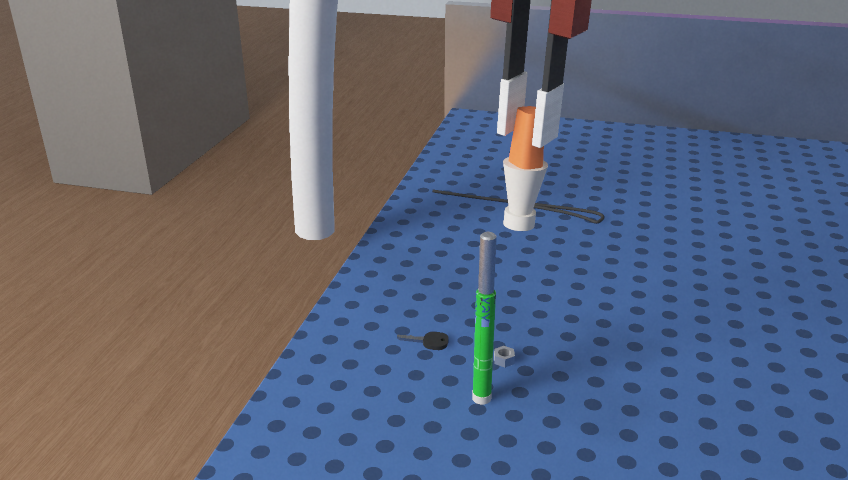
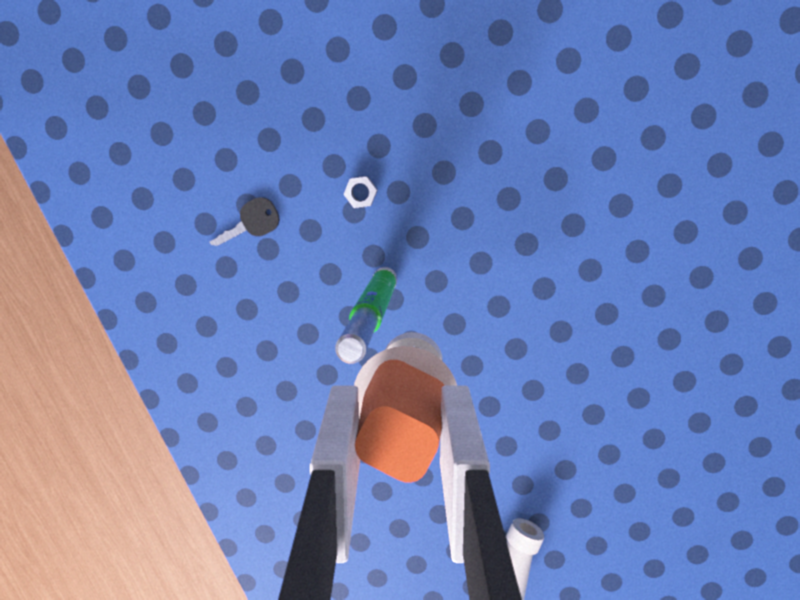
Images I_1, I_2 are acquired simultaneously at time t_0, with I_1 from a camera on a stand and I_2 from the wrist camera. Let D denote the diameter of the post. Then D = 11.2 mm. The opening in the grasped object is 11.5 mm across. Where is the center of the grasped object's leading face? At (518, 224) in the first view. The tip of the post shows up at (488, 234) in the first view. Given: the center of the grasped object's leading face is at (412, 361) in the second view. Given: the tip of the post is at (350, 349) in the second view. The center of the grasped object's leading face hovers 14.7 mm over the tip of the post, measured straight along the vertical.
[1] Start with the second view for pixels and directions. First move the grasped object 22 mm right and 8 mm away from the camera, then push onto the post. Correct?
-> No. That move goes the wrong way. Swing the grasped object's tail end 4.5° away from the camera, pivoting on its leading end. Move the grasped object 22 mm left and 8 mm away from the camera. Then push it straight on.
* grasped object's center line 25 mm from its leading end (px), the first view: (522, 189)
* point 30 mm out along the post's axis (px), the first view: (489, 194)
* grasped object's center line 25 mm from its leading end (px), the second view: (408, 381)
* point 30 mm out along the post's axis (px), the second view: (336, 377)
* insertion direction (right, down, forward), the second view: [0.06, -0.21, 0.98]
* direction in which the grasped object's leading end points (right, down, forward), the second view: [0.06, -0.13, 0.99]
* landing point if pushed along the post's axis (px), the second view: (414, 349)
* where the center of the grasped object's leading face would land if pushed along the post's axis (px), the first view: (517, 244)
